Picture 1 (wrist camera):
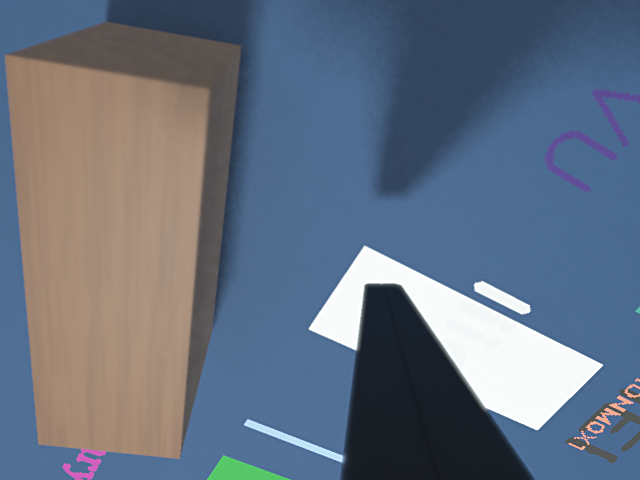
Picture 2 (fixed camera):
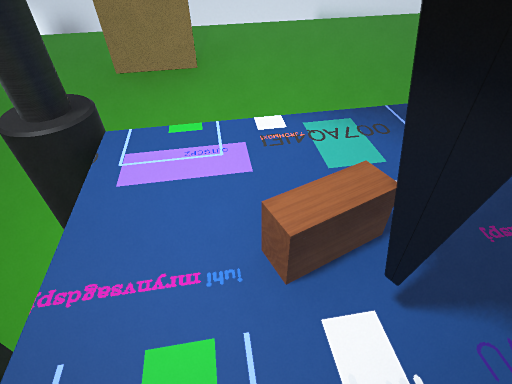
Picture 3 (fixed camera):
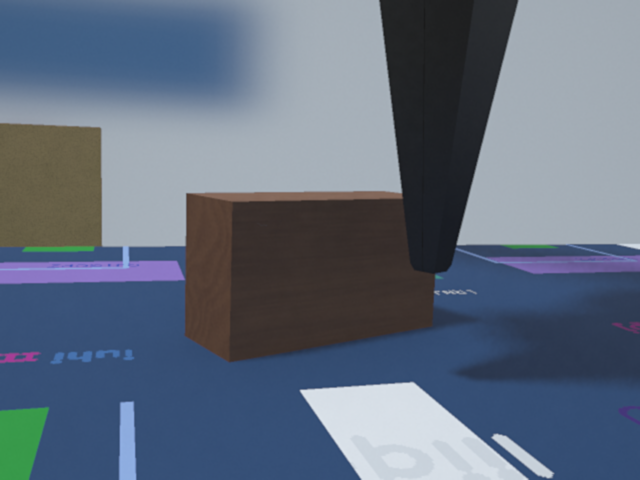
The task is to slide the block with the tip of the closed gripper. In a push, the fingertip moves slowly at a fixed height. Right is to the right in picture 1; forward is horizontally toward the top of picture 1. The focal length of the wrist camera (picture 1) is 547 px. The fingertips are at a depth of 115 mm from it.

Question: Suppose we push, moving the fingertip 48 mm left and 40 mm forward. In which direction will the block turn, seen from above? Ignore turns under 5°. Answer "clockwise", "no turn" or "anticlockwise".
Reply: anticlockwise

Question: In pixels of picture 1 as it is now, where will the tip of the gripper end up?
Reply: (115, 102)

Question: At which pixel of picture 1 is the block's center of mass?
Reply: (142, 239)

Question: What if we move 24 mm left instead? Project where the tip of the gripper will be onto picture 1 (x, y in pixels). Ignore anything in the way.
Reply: (266, 296)

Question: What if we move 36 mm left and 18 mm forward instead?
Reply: (201, 217)
